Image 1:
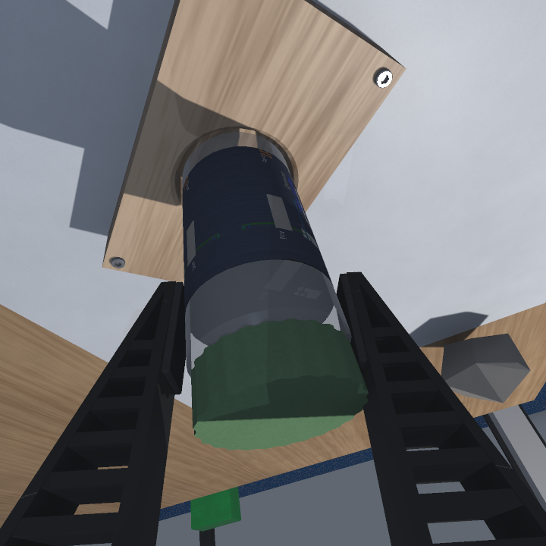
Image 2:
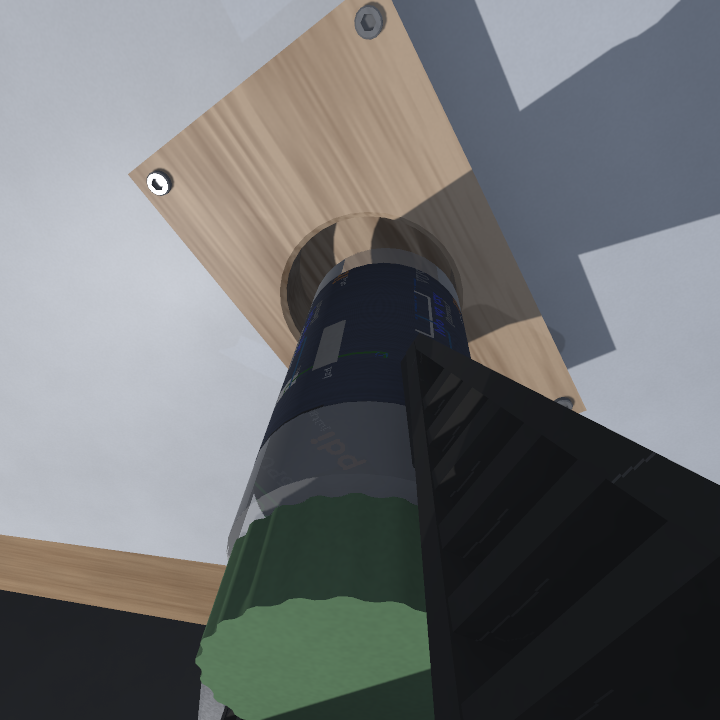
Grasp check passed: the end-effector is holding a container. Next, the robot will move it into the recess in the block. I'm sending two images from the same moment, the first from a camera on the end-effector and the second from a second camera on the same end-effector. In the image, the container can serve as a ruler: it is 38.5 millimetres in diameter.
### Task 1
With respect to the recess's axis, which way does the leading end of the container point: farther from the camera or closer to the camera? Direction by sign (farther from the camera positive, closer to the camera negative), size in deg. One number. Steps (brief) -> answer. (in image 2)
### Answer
If it were straight, the container would be seen about 28° from end-on
It's seen about 28° from end-on
Its tail end leans 28 - 28 = 0°
Final answer: 0
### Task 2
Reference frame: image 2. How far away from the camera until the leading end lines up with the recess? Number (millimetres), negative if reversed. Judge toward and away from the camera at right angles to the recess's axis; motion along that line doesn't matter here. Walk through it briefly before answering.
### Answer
Image 2: leading end at (385, 315), recess at (370, 303)
Image 1: leading end at (236, 179), recess at (236, 188)
Let g be the gap along the axis, d the offset away from image 2's camera, and s the offset to the right in image 2
s ≈ 4.4 mm
In image 2 it looks 2.5 mm out along the axis: 0.45 g + 0.89 d - 0.03 s = 2.5
In image 1 it looks -3.0 mm out along the axis: 0.57 g - 0.28 d - 0.77 s = -3.0
Solving: g = 1.7 mm, d = 2.1 mm
Final answer: -2.1
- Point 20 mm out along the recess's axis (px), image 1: (242, 221)
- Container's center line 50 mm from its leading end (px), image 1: (256, 280)
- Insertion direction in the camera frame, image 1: [-0.18, -0.73, 0.66]
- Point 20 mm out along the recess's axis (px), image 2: (365, 342)
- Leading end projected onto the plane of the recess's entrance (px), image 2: (386, 312)
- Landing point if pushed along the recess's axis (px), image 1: (235, 177)
